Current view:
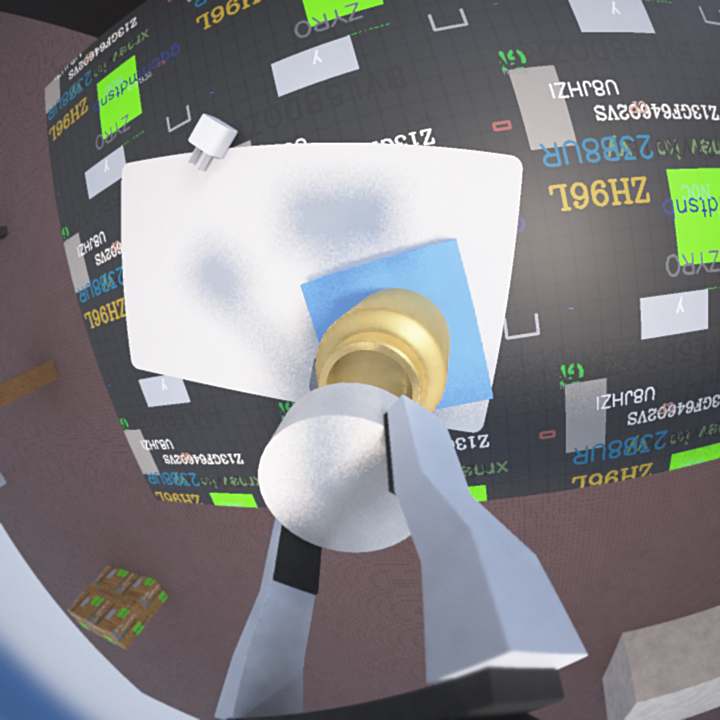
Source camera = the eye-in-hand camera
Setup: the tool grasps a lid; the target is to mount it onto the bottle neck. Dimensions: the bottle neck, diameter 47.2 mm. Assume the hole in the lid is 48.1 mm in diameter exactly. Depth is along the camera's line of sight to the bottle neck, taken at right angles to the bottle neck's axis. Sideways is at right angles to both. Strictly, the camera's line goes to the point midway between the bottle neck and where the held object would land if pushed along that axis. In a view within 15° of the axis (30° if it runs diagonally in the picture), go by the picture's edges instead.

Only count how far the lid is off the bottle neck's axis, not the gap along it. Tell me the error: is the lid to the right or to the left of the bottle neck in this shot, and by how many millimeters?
To the right, 6 millimeters
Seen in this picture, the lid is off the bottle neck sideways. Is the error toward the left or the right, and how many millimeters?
Toward the right, 6 mm
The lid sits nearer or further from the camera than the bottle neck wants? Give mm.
Further, 2 mm.
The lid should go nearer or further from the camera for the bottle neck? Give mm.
Nearer, 2 mm.
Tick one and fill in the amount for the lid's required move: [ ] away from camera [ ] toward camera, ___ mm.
Toward camera, 2 mm
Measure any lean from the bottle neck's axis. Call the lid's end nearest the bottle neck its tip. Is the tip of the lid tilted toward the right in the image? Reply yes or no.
no
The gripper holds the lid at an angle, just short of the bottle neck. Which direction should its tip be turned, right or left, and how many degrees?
Right, 7 degrees
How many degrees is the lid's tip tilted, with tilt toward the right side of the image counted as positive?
-7°
